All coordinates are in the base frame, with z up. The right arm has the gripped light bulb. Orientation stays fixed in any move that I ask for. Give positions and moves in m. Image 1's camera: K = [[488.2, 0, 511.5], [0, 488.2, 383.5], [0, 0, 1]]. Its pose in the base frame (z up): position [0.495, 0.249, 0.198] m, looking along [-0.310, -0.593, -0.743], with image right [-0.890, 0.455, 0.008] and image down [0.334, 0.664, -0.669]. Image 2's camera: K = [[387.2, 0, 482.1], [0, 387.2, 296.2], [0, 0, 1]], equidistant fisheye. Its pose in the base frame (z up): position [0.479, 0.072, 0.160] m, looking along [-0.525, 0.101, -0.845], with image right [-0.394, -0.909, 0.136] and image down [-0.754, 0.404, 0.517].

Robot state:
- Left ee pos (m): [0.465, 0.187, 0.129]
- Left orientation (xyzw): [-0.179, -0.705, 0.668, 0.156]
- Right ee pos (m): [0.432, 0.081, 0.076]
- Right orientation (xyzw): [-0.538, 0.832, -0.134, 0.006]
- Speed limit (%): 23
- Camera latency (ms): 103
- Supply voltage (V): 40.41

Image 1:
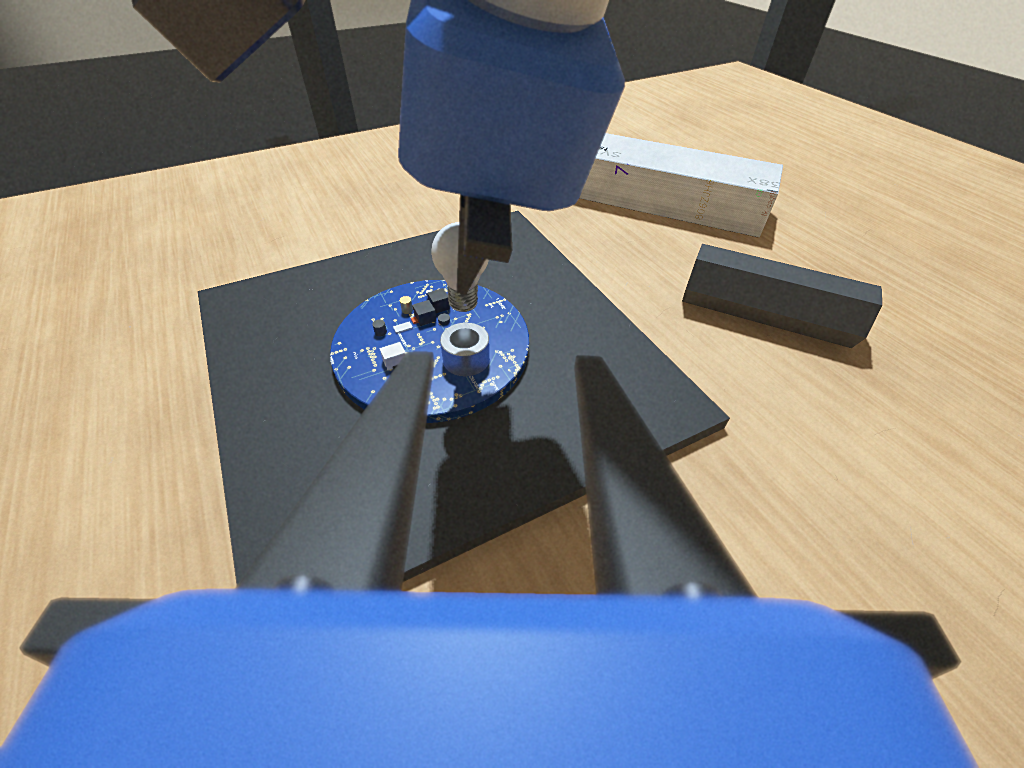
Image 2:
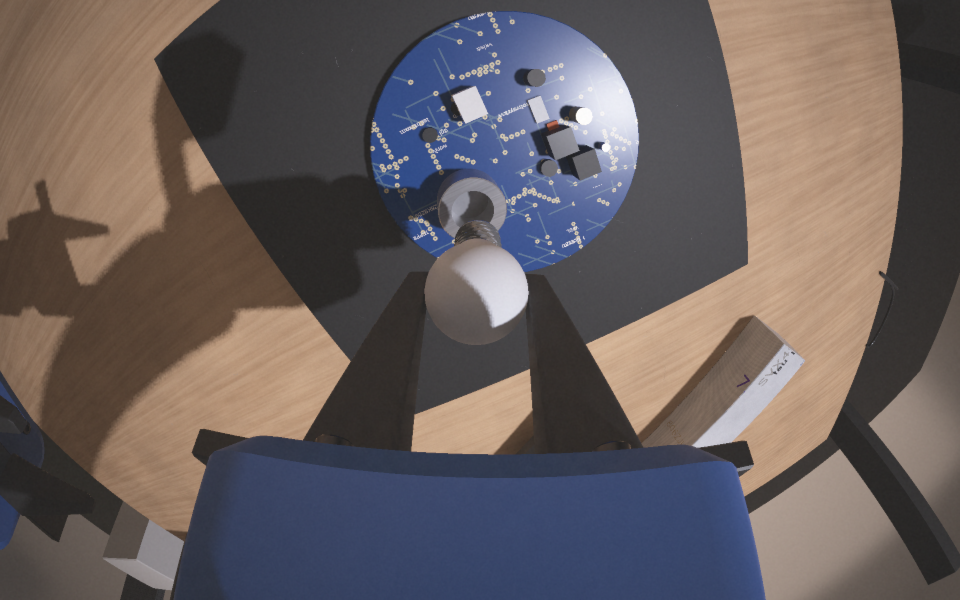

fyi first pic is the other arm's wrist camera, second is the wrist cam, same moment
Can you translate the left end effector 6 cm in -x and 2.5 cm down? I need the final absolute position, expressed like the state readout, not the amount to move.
[0.405, 0.187, 0.104]
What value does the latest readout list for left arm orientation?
[-0.179, -0.705, 0.668, 0.156]
